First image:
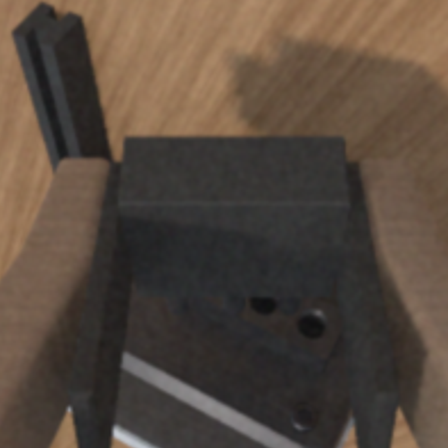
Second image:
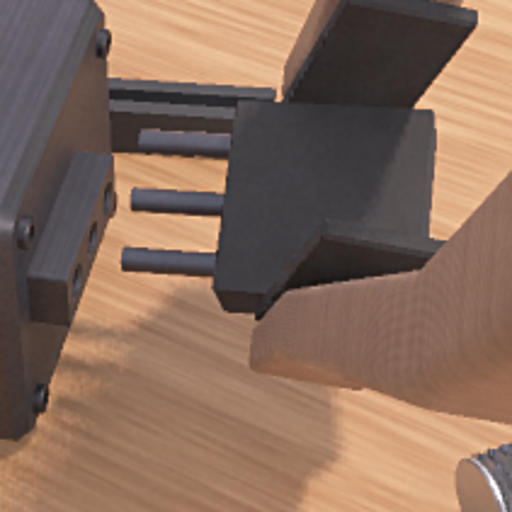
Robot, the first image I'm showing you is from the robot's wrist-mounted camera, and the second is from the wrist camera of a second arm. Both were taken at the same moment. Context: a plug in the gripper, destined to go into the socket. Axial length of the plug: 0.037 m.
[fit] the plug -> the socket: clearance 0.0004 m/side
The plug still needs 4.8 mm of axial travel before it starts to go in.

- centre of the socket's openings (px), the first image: (264, 300)
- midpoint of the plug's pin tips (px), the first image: (234, 305)
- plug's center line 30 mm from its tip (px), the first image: (234, 200)
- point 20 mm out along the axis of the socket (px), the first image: (275, 228)
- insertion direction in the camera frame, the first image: [-0.05, 0.61, 0.79]
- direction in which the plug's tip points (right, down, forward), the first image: [0.00, 0.55, 0.83]
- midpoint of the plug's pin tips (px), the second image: (132, 199)
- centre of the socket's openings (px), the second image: (92, 238)
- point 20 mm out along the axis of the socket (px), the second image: (246, 260)
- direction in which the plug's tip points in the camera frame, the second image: [-0.97, -0.06, 0.24]
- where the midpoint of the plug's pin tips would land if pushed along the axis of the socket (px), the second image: (96, 194)
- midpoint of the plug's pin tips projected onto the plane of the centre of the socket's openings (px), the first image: (232, 320)
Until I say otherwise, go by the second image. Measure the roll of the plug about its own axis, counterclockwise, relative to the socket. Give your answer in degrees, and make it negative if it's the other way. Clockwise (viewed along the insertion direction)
28.0
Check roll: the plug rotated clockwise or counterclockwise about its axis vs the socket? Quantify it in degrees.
counterclockwise, 28.0°
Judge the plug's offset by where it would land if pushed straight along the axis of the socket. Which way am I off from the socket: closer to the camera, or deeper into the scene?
Closer to the camera.
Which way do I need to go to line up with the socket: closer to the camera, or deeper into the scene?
Deeper into the scene.
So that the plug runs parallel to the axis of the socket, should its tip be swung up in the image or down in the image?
up
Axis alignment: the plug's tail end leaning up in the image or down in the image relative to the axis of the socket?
up
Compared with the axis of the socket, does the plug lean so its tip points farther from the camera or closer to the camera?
farther
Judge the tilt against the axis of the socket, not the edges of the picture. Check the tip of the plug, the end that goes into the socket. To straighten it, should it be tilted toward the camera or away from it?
Toward the camera
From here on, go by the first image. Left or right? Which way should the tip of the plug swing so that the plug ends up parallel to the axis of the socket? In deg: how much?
left, 2.1°
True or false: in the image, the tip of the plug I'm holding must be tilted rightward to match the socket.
False
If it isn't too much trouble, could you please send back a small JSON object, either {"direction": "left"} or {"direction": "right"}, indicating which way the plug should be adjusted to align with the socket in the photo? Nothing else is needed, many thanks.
{"direction": "right"}
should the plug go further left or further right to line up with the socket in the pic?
further right
